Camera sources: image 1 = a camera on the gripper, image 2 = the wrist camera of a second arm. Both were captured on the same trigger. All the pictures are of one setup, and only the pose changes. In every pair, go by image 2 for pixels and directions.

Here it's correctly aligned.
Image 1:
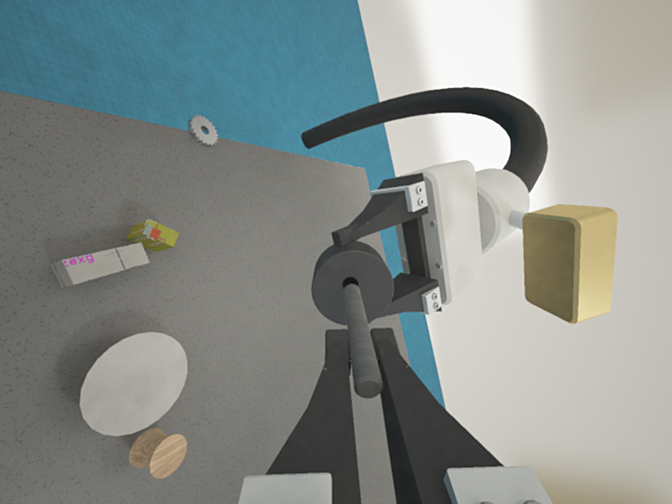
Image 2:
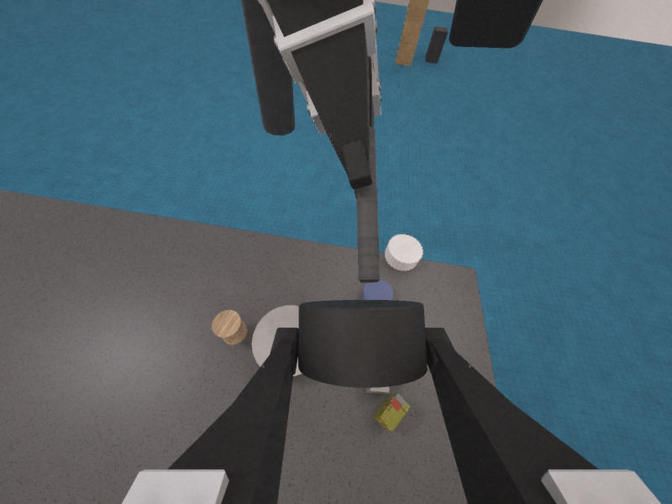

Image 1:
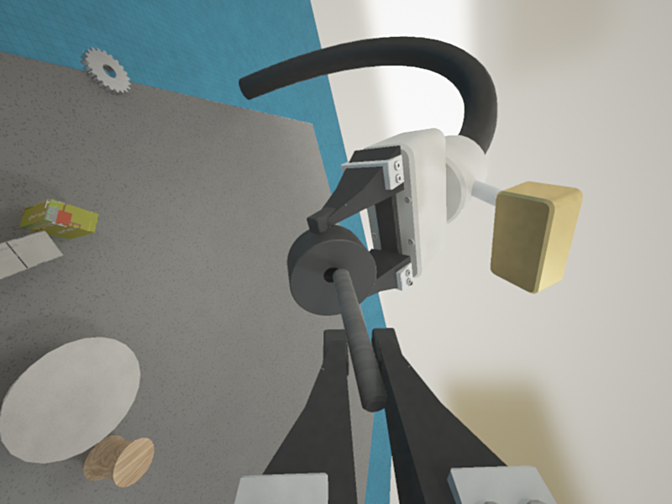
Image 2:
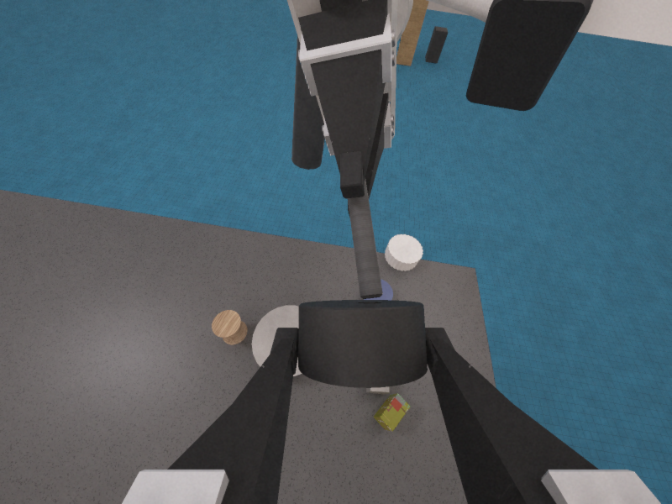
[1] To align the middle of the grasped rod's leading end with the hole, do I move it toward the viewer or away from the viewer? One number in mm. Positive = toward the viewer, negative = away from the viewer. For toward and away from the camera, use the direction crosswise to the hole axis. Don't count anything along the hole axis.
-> -4.3

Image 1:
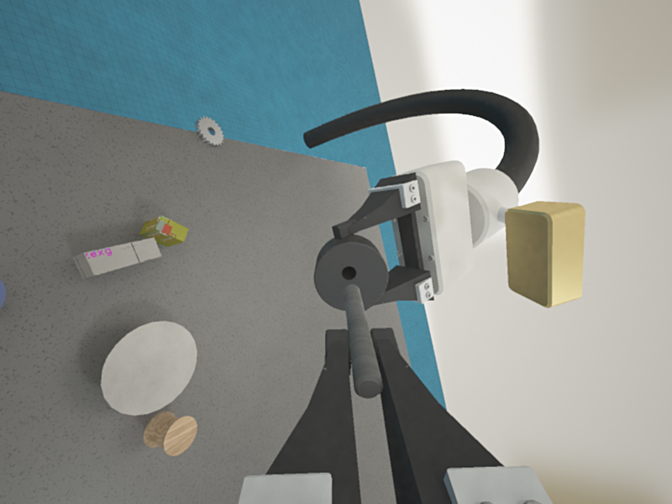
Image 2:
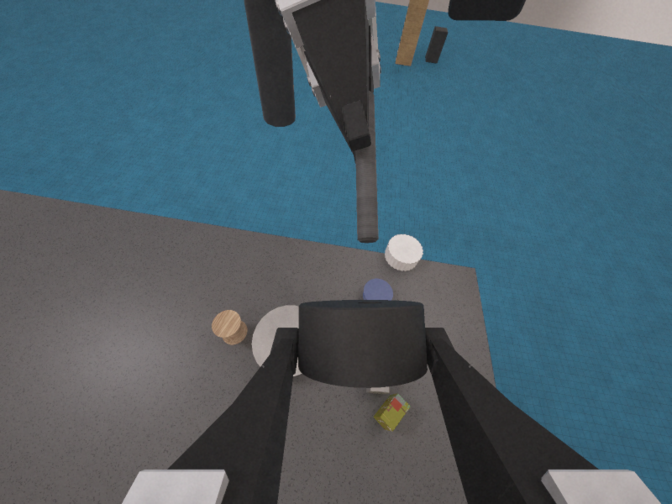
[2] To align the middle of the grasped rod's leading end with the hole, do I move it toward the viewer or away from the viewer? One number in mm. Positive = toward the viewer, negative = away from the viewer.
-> 0.3
